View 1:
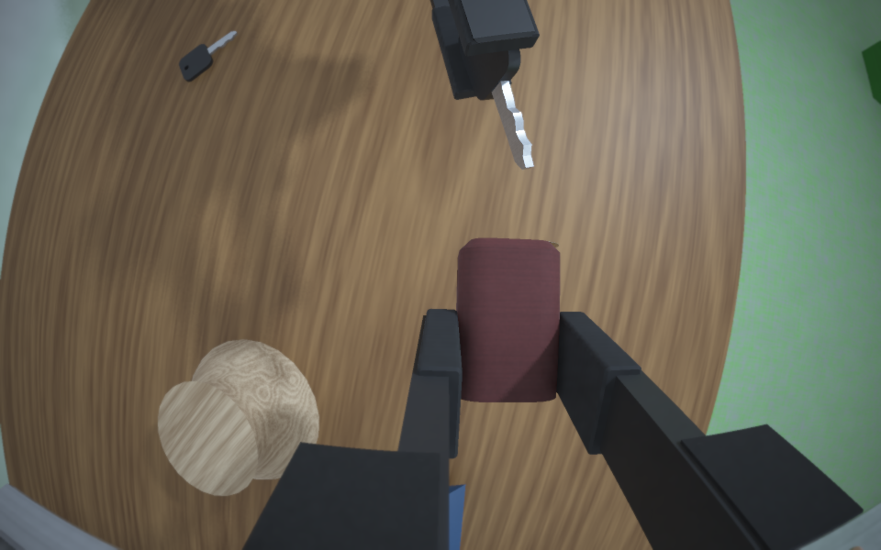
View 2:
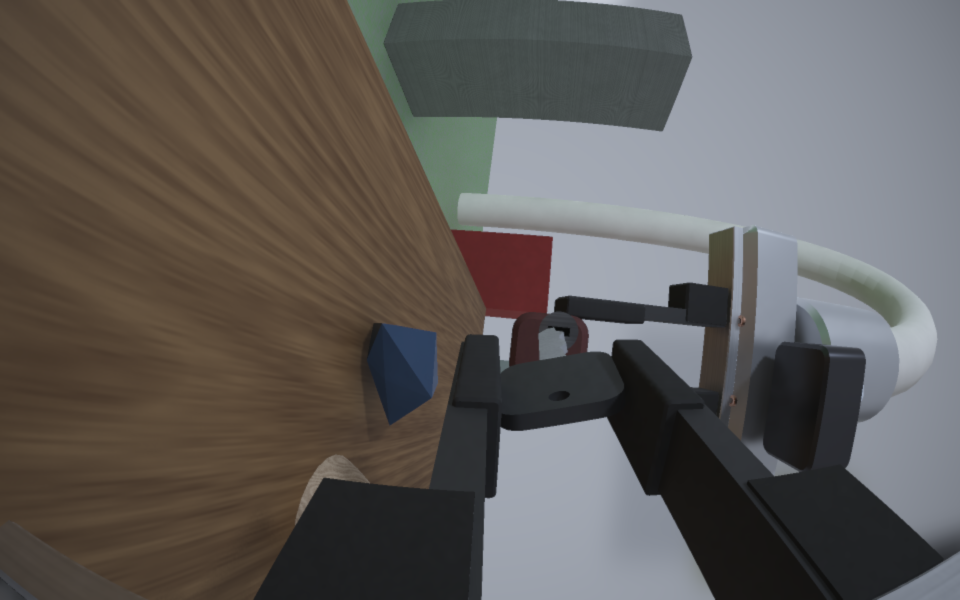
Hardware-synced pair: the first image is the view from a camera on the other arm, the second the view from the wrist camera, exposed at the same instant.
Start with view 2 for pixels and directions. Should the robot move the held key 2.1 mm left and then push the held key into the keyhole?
No. That move goes the wrong way. Swing the held key's back end 3.4° left and 17.6° up in the image, pivoting on its tip. Turn it 15.3° clockwise, as seen from its back end. Move the held key 2.1 mm right. Then guide it straight in.

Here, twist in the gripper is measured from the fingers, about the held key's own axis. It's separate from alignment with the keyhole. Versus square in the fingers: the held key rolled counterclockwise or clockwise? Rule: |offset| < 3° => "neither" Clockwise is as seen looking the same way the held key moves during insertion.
counterclockwise

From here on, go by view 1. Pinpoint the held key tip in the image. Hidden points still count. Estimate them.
(528, 168)

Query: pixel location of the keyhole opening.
(532, 245)

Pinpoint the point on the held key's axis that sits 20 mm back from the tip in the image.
(504, 99)

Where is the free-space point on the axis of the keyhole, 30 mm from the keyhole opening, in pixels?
(529, 131)

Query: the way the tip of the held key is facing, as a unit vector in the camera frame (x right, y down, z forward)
[0.27, 0.96, 0.00]

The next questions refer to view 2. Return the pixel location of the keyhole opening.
(558, 331)

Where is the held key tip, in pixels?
(551, 332)

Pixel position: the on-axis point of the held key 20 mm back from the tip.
(554, 358)

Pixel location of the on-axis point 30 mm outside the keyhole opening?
(558, 331)

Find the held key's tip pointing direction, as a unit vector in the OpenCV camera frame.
[0.11, -0.24, 0.97]

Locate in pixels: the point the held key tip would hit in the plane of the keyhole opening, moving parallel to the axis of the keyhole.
(552, 332)

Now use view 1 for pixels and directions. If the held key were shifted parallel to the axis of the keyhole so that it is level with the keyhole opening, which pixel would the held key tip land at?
(529, 246)

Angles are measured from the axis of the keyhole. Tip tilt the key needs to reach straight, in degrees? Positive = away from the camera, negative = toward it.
-9.0°

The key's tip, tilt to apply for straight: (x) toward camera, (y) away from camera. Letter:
x
